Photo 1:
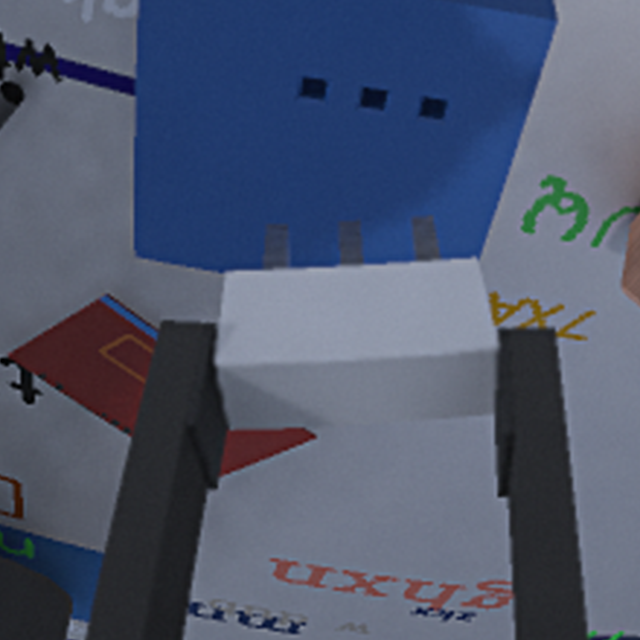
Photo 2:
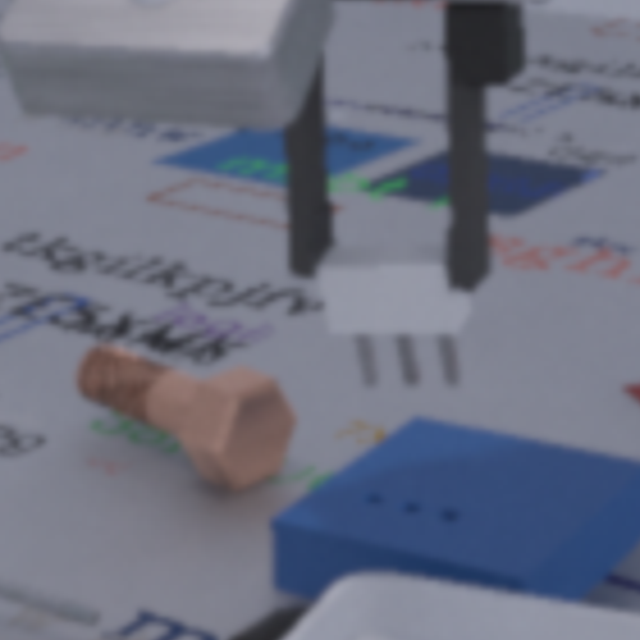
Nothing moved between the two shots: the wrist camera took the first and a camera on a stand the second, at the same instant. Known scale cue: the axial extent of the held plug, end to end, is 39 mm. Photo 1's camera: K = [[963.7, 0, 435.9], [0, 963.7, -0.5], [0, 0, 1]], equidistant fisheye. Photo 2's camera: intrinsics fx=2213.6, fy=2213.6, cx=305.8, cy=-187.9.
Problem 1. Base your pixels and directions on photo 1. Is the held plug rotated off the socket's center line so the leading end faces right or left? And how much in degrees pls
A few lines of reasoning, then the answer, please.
Leading end at [350, 229]
30 mm back along its center line: [356, 349]
If it were straight, that would be at [336, 373]
The difference has a component of 18.3 px right
At about 7.05 px/mm, that's 18.3 / 7.05 = 2.6 mm
Its back end leans asin(2.6 / 30) = 5° that way, so its leading end points left
So: Left, 5°

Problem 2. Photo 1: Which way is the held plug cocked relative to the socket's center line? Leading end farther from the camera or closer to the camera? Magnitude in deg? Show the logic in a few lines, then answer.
Leading end at [350, 229]
30 mm back along its center line: [356, 349]
If it were straight, that would be at [336, 373]
The difference has a component of 22.6 px closer to the camera
At about 4.14 px/mm, that's 22.6 / 4.14 = 5.5 mm
Its back end leans asin(5.5 / 30) = 11° that way, so its leading end points farther from the camera
So: Farther, 11°

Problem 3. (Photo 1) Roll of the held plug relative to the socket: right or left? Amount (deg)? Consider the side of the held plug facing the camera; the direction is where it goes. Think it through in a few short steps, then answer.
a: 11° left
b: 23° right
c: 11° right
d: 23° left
Across its leading end, its midline runs from [267, 233] to [432, 224]
Matched to the socket, that would run from [267, 219] to [431, 237]
So it's rolled about 11° left
So: a

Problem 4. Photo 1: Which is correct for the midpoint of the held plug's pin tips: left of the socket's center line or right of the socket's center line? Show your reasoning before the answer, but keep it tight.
Leading end at [350, 229], socket at [373, 101]
Gap along the axis ≈ 36.2 mm
Pushed straight in, it lands at [363, 98]
Its miss has a component of 10.7 px left
Scale that way ≈ 5.11 px/mm
Offset = 10.7 / 5.11 = 2.1 mm
So: Left
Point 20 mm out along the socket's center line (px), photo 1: [367, 168]
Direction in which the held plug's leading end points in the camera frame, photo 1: [-0.11, -0.36, 0.93]
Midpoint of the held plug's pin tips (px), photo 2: [412, 382]
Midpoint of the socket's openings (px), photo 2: [410, 505]
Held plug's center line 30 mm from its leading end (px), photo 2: [392, 285]
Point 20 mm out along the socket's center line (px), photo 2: [408, 437]
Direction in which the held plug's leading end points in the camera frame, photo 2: [0.20, 0.95, 0.23]
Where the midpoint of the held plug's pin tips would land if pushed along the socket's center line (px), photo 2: [417, 507]
